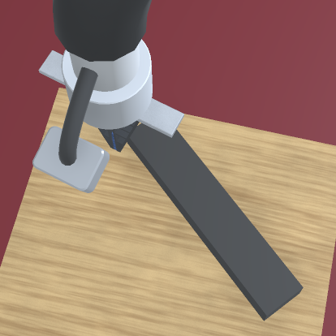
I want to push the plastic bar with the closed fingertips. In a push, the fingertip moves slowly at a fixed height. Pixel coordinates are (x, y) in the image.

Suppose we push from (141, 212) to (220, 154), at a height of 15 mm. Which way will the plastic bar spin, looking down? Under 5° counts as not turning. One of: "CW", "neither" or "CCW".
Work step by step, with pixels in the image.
In the image, it goes mostly right.
The center of mass is at (210, 211).
The push's line passes above the center of mass.
Pushing right, above the center of mass, turns it clockwise.
Answer: CW
